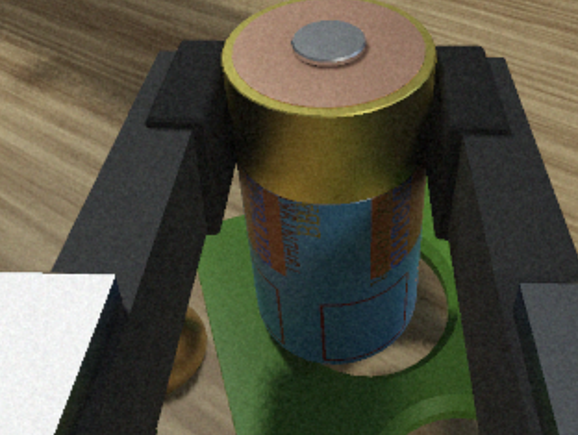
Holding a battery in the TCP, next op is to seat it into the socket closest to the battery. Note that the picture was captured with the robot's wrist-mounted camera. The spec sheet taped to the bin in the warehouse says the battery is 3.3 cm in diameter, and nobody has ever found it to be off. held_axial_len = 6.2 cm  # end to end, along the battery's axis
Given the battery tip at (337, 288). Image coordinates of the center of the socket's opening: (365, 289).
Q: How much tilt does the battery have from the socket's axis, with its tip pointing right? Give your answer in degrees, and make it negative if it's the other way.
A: 2
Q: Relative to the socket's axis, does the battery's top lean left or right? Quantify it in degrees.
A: 2 degrees left
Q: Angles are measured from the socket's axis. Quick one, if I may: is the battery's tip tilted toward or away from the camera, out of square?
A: Away
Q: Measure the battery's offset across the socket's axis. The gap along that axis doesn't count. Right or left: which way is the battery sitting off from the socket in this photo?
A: left
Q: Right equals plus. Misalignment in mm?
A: -6.1 mm
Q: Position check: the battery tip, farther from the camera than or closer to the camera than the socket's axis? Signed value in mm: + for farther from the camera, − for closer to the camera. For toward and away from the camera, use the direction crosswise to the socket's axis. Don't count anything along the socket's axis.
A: -2.5
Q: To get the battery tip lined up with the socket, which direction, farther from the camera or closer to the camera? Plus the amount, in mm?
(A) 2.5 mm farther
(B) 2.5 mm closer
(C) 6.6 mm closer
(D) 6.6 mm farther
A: A
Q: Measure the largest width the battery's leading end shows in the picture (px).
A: 159
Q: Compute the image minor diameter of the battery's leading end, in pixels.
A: 139
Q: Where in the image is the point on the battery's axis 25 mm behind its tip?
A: (334, 205)
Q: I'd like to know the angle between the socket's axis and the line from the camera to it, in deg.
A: 37
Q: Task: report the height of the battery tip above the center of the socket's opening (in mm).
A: 3.3
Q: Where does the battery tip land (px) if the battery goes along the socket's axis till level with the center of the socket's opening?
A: (336, 298)
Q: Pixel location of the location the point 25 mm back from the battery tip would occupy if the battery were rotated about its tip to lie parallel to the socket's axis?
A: (338, 202)
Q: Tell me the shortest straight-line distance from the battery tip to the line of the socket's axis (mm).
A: 6.6
